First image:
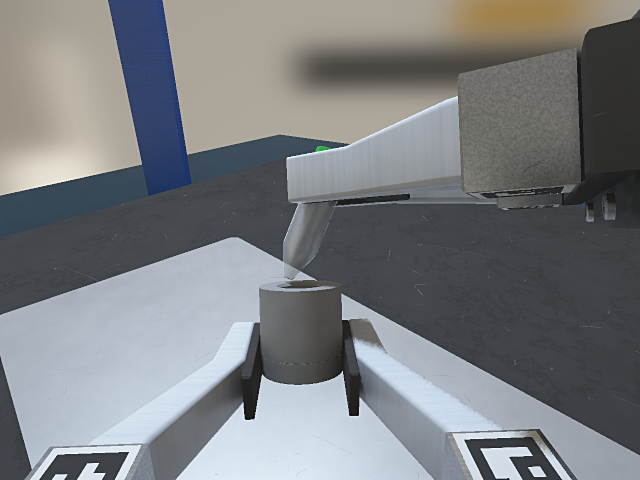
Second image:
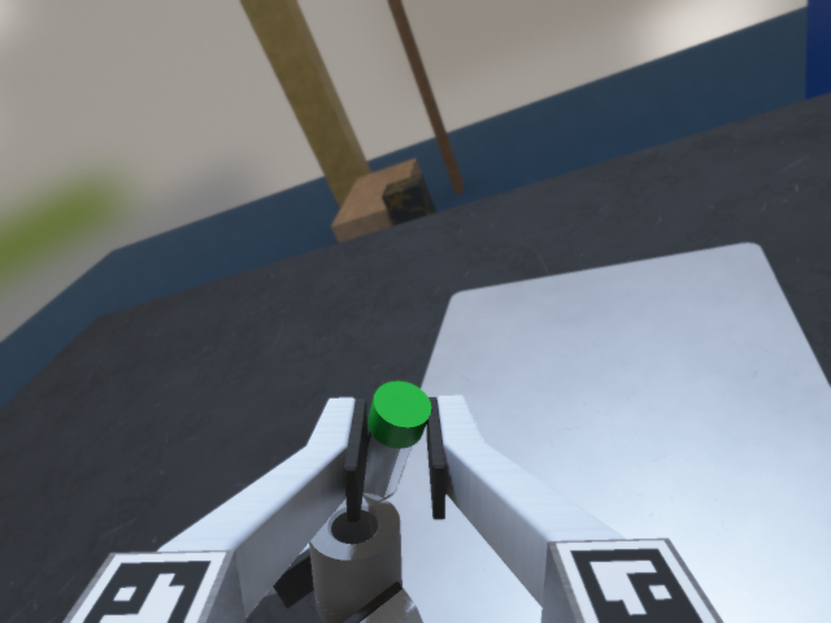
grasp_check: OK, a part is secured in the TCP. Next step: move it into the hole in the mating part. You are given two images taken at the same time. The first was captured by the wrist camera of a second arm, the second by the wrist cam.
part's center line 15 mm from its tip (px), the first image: [306, 231]
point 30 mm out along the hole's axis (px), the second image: [347, 420]
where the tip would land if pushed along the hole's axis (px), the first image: [288, 282]
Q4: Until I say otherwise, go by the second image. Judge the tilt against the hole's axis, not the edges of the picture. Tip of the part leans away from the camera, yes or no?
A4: Yes
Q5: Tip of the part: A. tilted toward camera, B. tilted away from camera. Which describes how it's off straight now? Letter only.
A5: B
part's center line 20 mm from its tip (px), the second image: [385, 456]
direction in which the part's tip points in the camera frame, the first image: [-0.37, 0.93, -0.03]
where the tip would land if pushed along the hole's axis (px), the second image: [371, 504]
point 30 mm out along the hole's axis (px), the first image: [297, 178]
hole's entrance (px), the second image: [354, 523]
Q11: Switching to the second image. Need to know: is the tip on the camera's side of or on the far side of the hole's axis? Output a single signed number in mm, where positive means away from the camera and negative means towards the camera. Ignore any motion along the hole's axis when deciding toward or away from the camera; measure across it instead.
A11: 6.2
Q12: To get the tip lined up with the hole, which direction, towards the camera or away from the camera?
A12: towards
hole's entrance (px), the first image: [300, 285]
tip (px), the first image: [288, 278]
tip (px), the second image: [371, 501]
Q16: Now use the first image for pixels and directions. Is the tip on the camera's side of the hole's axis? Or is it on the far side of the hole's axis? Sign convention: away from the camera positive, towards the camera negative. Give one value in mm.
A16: 6.9
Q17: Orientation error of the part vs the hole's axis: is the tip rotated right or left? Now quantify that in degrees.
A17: 23° left
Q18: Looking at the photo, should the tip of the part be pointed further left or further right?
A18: It should be pointed further right.
